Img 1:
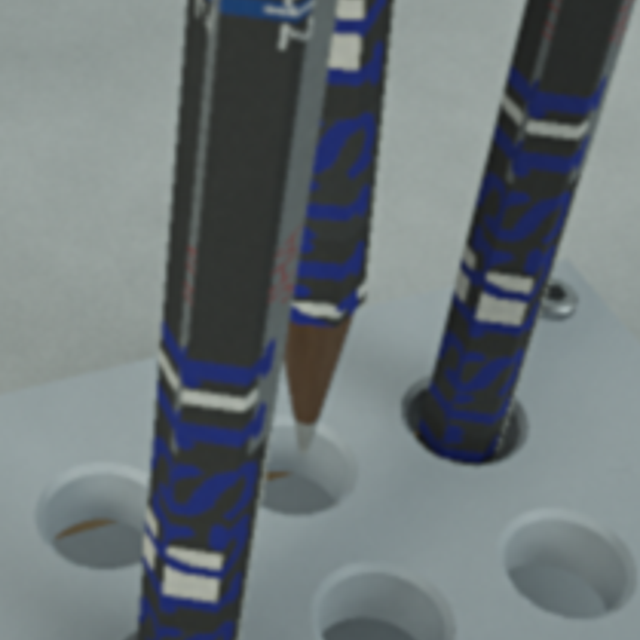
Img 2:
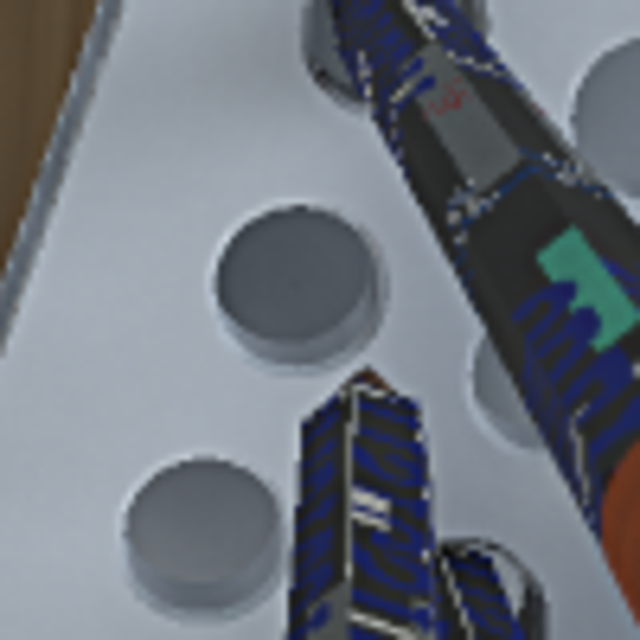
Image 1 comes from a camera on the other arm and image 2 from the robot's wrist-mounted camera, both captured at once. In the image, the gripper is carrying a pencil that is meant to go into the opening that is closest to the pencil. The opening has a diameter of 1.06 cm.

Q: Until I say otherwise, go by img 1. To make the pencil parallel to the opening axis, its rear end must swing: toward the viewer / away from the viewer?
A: Toward

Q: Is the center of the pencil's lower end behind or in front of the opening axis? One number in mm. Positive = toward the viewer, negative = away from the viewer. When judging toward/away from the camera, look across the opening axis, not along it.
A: +5

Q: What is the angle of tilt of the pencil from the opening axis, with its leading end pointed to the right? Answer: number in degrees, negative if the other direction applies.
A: +4

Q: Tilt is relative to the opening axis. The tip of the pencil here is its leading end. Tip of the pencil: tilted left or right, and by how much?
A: Right by 4°

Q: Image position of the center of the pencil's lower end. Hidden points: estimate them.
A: [303, 451]

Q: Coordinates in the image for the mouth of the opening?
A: [291, 464]

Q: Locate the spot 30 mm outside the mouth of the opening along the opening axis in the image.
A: [336, 204]

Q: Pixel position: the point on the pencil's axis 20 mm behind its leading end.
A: [317, 261]

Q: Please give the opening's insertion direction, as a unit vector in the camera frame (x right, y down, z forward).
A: [-0.06, 0.72, 0.69]

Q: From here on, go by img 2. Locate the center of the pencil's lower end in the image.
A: [366, 371]

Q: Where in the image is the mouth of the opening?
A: [296, 288]

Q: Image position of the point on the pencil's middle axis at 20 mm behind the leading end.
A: [365, 459]

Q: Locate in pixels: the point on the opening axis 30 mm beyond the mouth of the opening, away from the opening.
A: [333, 408]

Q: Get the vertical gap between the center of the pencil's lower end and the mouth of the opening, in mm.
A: 8

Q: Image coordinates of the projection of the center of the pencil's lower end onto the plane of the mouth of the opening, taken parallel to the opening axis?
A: [355, 342]

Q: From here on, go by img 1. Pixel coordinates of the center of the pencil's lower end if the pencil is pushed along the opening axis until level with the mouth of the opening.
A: [293, 509]
